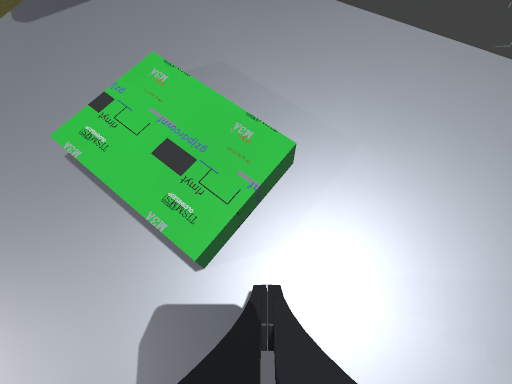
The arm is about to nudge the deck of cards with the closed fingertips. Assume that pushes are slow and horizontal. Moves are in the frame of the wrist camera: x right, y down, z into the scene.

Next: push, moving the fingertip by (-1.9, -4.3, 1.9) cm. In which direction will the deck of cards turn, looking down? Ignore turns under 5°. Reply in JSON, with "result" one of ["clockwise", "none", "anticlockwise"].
{"result": "anticlockwise"}

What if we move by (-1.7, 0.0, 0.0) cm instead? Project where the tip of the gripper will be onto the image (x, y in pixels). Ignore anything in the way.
(222, 294)

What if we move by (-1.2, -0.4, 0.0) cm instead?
(234, 285)

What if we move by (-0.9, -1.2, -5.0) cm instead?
(234, 320)
